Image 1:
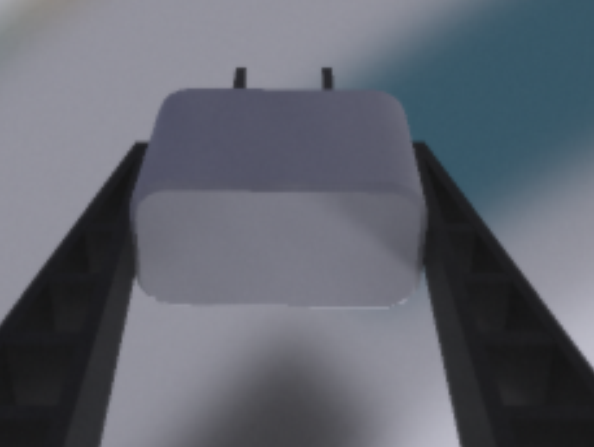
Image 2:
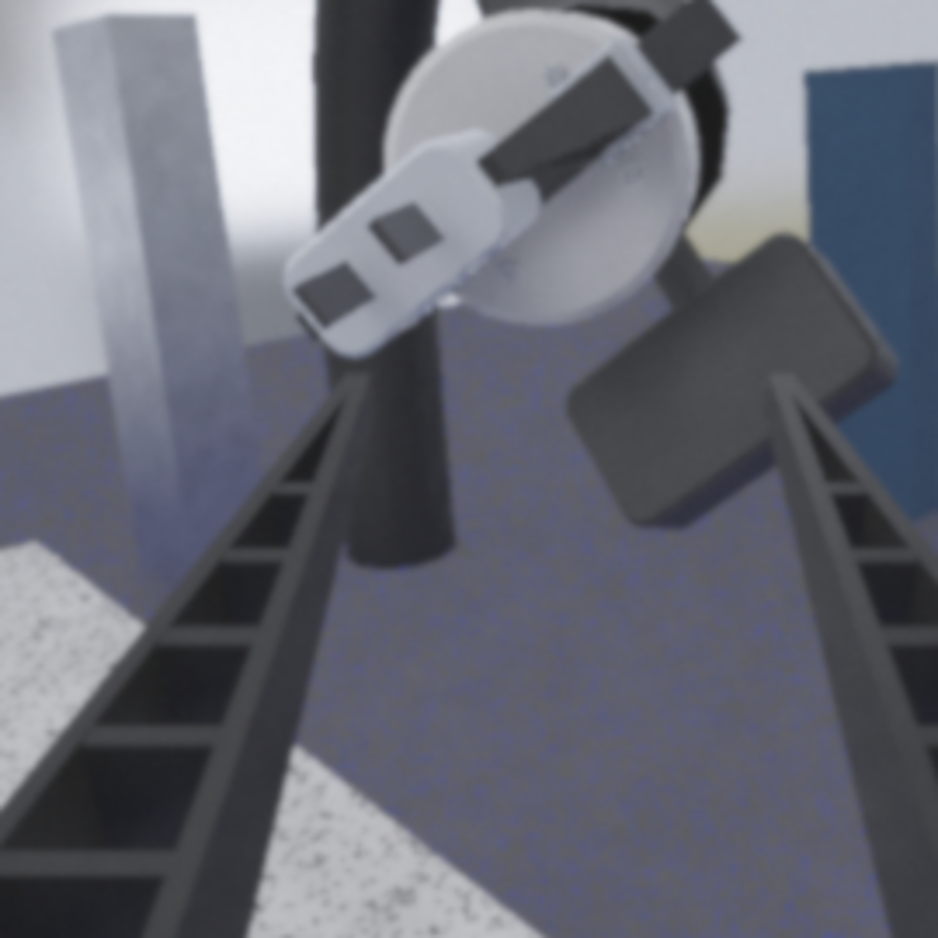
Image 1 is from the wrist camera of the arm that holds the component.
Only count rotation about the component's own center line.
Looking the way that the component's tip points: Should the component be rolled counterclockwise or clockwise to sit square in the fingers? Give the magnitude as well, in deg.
0°
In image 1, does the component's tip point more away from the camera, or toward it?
away
